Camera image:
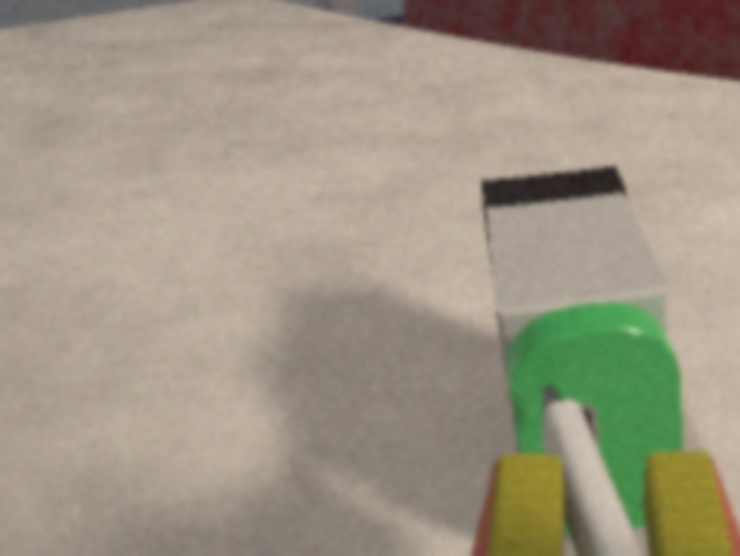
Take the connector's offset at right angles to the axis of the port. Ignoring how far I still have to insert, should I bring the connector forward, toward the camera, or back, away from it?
I should bring it back.

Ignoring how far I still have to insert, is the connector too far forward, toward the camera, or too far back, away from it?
It's too far forward.

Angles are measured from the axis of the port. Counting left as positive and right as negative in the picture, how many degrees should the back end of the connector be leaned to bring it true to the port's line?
6°

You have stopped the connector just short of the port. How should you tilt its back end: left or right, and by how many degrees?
Left, 6°

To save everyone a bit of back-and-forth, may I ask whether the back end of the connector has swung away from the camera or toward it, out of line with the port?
Away

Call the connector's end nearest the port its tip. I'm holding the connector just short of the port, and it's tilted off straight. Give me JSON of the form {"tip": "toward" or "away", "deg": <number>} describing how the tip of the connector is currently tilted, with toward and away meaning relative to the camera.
{"tip": "toward", "deg": 6}

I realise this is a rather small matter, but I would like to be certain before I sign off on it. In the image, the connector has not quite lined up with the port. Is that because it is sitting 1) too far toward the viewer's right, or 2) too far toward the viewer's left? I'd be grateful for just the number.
2
